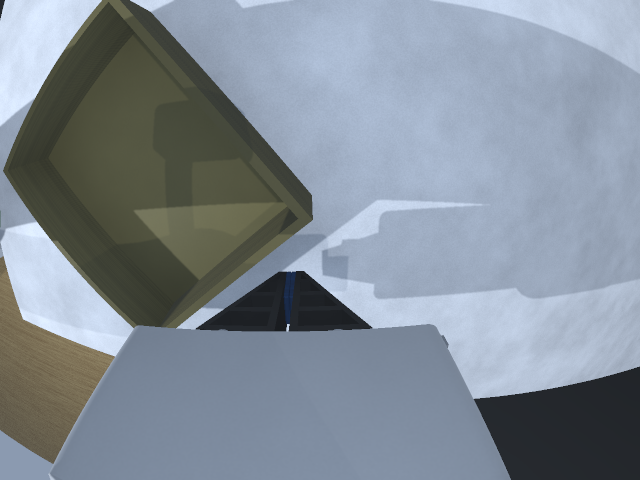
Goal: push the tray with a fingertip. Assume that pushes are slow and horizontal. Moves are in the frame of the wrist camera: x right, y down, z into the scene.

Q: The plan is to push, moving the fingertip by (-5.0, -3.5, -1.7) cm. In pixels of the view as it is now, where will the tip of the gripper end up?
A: (182, 212)

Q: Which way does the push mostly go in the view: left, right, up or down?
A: left

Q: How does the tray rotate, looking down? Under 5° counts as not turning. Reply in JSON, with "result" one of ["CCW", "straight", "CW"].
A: {"result": "straight"}

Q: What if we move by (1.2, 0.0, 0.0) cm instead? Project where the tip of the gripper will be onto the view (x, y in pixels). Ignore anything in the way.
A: (317, 284)

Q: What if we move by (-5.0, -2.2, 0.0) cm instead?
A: (195, 239)
